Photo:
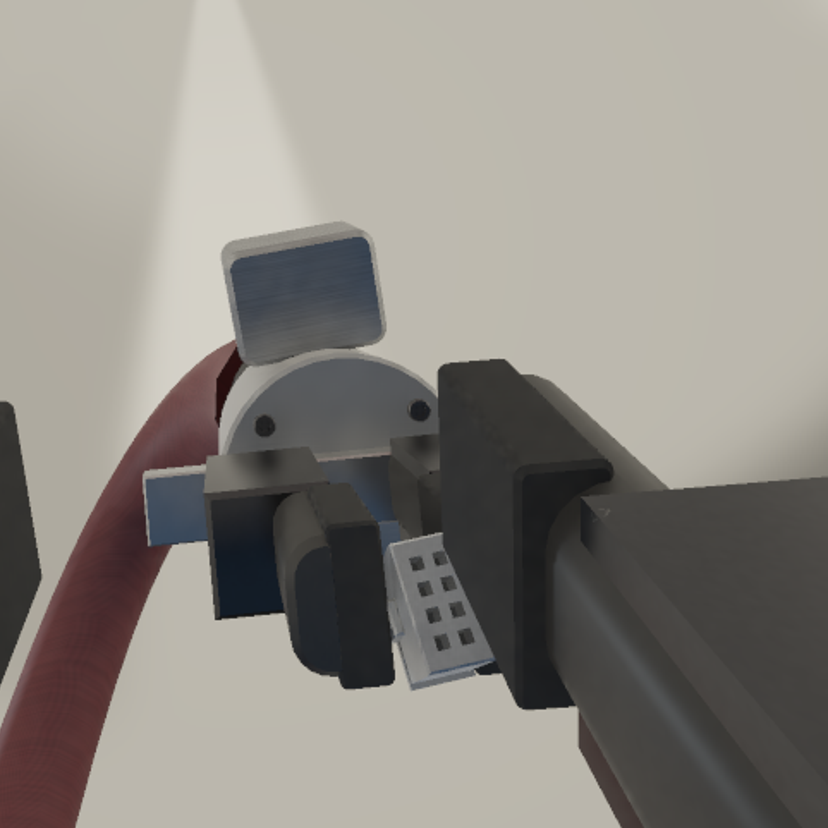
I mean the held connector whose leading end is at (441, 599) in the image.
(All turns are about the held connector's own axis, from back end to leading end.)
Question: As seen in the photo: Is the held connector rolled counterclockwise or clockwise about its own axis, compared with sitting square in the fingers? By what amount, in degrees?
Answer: Counterclockwise, 6°
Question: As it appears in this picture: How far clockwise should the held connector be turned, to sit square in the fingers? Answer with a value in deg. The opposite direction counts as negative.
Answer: 6
